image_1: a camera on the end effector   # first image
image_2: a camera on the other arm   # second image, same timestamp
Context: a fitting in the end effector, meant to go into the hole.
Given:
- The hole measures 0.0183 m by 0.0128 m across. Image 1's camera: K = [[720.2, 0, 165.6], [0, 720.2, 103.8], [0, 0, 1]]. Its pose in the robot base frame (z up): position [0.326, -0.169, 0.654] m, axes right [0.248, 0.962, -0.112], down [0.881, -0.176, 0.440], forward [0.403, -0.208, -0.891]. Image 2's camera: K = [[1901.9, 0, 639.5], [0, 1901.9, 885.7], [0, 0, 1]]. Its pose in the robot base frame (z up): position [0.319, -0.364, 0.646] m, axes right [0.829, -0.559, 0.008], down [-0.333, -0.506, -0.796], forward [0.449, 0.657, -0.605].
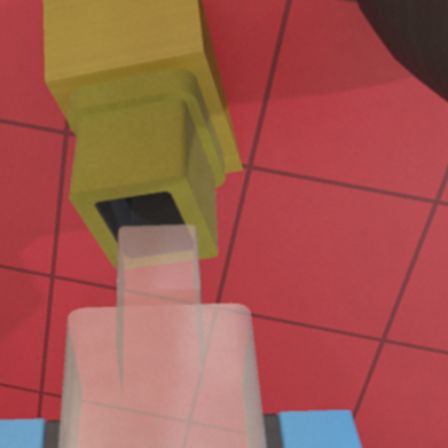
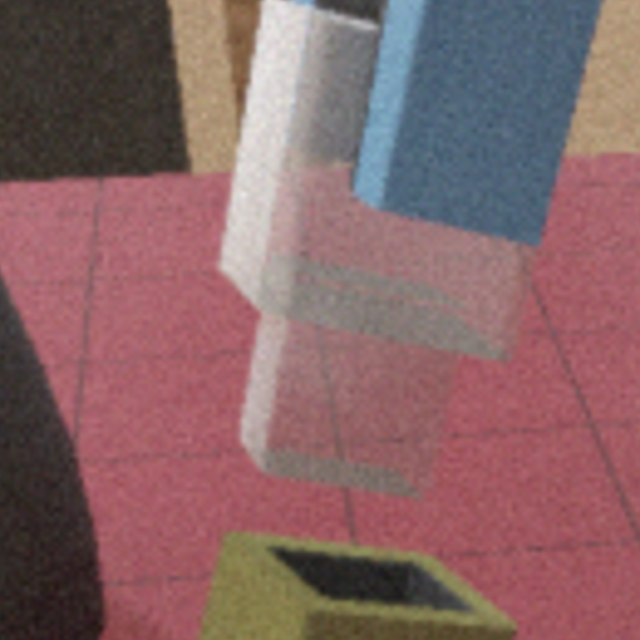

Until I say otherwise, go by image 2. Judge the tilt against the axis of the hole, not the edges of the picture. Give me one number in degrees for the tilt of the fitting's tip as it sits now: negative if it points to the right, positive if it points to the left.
-3.8°
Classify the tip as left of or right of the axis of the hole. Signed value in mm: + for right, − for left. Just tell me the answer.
-7
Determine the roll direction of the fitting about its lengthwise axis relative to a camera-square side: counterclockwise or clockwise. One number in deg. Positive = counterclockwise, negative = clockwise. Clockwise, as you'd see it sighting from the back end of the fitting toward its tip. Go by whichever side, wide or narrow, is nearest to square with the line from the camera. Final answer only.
+15.3
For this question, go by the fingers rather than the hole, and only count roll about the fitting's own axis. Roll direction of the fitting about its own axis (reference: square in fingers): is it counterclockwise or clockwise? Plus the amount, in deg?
0.4° counterclockwise
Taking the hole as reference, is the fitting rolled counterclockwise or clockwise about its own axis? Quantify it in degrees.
15.0° clockwise
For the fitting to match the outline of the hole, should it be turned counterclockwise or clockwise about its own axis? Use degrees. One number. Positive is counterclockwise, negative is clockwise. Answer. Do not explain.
+15.0
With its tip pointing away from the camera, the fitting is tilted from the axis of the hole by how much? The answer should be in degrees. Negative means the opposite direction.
-1.2
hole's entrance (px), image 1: (147,227)
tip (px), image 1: (158,256)
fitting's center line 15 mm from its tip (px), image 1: (160,344)
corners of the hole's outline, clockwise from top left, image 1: (95,203), (168,191), (195,248), (128,258)
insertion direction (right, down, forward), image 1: [0.01, -0.73, 0.68]
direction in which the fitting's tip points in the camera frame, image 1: [-0.03, -0.69, 0.72]
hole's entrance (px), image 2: (372,579)
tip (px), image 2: (332,471)
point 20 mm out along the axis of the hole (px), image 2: (424,393)
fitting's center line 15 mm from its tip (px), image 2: (361,323)
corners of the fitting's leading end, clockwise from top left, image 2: (242,443), (396,469), (424,500), (263,474)
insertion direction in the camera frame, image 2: [-0.32, 0.86, 0.40]
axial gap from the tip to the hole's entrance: 10 mm
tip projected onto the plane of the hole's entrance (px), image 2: (309,560)
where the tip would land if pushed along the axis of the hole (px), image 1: (159,206)
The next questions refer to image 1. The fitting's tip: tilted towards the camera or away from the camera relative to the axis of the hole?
away
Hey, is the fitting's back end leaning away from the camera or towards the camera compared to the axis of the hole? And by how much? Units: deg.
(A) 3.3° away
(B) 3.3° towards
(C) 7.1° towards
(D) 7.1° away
B
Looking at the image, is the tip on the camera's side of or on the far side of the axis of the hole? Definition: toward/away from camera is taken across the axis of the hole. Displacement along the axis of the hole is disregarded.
camera's side
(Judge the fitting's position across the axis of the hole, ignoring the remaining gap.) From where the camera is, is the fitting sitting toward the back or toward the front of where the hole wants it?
front
